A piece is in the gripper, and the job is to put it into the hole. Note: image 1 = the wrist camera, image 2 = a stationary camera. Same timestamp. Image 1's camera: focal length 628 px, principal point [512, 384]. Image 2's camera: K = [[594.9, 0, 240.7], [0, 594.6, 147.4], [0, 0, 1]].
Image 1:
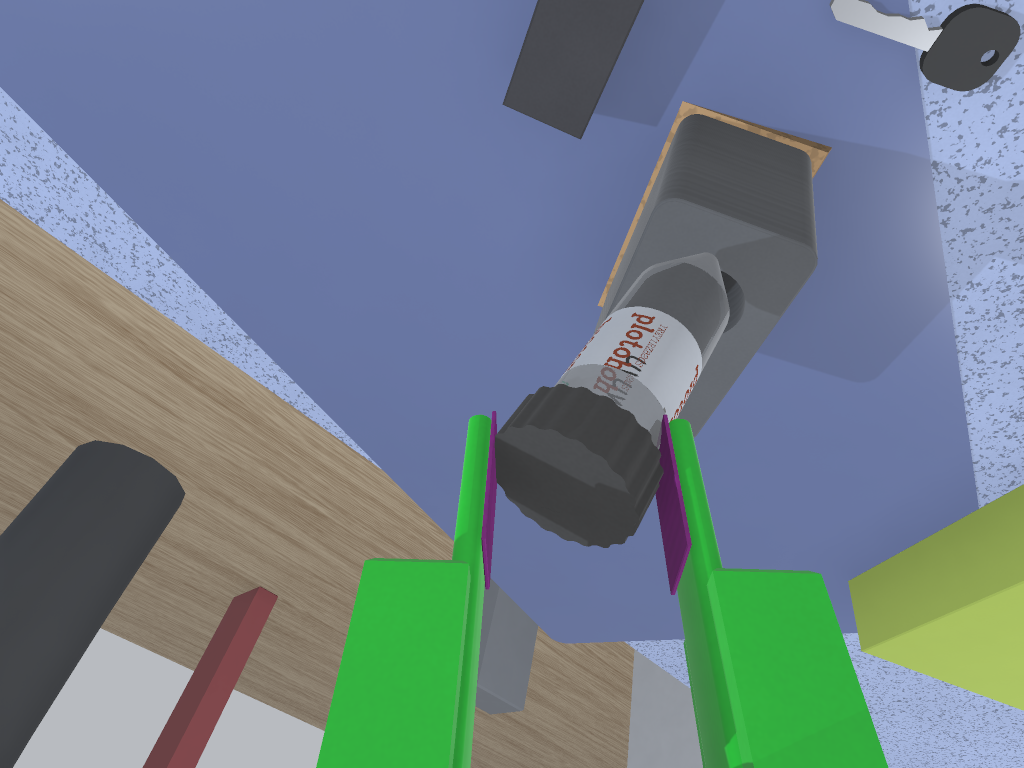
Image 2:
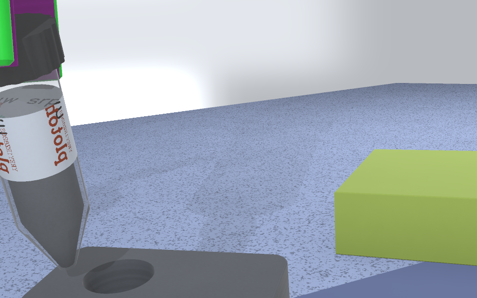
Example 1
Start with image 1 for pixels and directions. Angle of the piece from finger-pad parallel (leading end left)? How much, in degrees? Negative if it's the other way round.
-28
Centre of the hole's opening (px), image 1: [698, 303]
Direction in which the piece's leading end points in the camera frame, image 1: [0.50, -0.60, 0.62]
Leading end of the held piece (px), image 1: [706, 262]
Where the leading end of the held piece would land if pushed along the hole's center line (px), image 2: [69, 279]
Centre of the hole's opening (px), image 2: [118, 275]
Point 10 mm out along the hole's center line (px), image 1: [695, 325]
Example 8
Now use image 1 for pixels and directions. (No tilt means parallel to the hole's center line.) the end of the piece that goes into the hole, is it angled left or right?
right
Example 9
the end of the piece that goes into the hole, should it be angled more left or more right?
left
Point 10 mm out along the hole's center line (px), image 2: [114, 247]
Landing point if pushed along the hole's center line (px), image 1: [708, 251]
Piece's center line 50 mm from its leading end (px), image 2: [29, 128]
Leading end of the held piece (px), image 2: [67, 264]
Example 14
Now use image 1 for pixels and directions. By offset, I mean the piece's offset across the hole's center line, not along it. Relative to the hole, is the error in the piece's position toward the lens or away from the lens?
Toward the lens
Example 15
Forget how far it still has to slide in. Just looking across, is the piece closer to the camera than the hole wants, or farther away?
closer
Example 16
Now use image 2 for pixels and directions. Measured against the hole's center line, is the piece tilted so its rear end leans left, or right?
Left
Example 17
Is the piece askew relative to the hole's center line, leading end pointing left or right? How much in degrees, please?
Right, 4°
